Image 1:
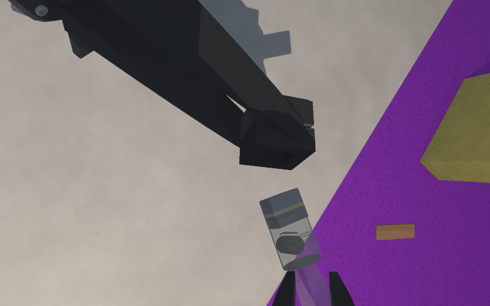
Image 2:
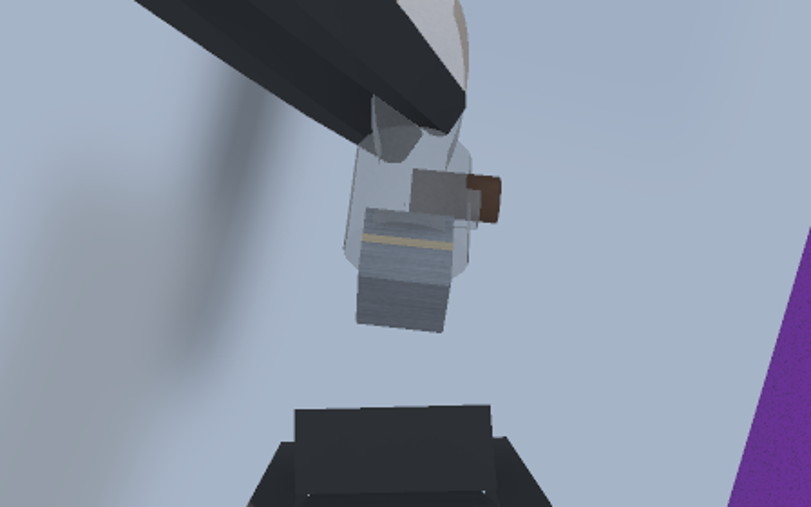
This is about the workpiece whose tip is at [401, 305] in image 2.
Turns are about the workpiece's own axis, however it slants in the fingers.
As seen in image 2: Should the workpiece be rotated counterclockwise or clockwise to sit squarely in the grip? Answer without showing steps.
Clockwise
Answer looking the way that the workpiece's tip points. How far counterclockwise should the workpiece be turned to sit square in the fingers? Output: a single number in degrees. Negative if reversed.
+26
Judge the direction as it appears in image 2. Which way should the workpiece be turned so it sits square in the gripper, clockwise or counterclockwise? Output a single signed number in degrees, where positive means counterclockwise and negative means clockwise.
-26
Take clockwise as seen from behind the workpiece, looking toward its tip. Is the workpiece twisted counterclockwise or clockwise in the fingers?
Clockwise
